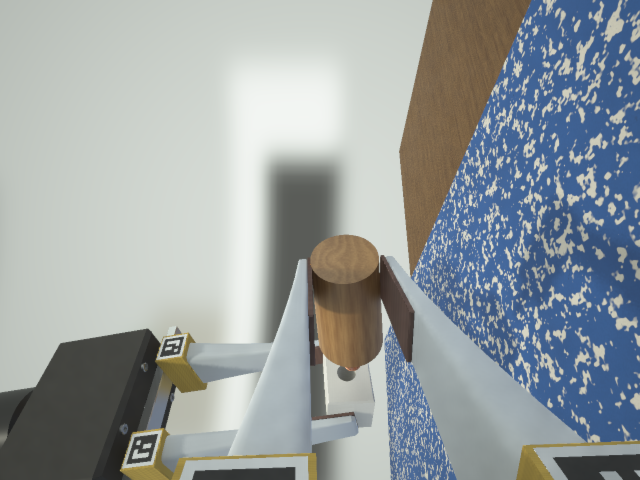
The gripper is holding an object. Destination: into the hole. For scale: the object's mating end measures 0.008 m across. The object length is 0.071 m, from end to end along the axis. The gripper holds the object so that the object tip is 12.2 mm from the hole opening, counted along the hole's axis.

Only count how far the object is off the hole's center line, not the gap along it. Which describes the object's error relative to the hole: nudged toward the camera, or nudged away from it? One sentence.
It's nudged toward the camera.

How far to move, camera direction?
3 mm away from the camera.

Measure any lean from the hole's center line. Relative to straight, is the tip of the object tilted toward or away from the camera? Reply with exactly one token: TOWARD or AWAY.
AWAY

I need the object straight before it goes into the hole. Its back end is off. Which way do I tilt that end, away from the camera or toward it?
Away from the camera.

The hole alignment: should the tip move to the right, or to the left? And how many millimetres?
Left, 3 mm

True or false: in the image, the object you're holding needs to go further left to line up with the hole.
True

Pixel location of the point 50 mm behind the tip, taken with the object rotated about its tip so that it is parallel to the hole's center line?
(358,289)

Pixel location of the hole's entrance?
(346,372)

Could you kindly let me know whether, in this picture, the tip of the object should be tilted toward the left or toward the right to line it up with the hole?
The tip should be tilted toward the left.

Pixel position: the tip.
(352,363)

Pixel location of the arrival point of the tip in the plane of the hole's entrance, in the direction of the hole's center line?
(351,377)

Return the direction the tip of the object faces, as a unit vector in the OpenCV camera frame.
[0.11, 0.73, 0.67]
